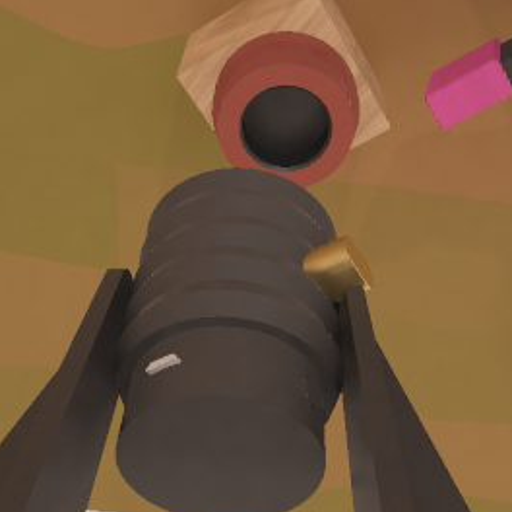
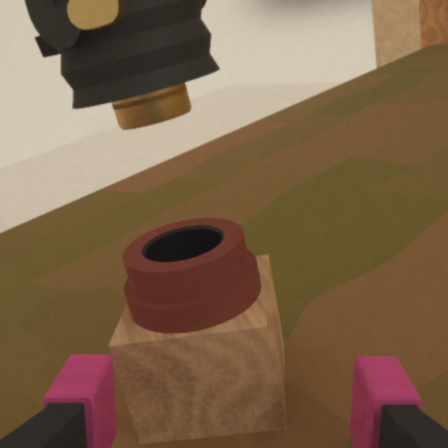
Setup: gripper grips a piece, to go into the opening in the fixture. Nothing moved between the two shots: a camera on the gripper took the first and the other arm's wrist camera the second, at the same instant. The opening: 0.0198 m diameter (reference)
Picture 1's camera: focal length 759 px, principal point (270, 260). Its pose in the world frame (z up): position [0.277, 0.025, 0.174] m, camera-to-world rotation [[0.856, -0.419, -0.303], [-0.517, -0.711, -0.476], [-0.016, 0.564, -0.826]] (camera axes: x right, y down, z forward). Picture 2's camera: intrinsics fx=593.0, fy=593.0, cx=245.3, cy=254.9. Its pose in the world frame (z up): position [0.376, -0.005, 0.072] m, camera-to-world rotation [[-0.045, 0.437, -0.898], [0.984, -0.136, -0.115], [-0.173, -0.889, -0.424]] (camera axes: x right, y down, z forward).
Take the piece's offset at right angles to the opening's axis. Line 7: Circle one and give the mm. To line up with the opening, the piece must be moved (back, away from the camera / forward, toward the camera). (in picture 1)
Forward, toward the camera, 8 mm
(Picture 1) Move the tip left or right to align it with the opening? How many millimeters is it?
right, 8 mm
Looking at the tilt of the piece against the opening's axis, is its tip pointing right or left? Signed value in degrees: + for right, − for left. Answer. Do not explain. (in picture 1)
+0.8
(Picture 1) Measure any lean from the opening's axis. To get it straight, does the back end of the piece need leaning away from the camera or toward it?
Toward the camera
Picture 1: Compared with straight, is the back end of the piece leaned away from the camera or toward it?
Away from the camera
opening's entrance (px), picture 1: (285, 129)
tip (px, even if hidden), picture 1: (244, 224)
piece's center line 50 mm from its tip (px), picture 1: (224, 424)
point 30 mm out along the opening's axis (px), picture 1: (285, 195)
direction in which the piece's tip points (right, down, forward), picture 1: [0.03, -0.64, 0.77]
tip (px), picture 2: (156, 119)
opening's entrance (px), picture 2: (183, 242)
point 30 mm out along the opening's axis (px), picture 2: (154, 126)
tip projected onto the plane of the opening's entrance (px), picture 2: (182, 226)
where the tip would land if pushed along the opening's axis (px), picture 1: (249, 158)
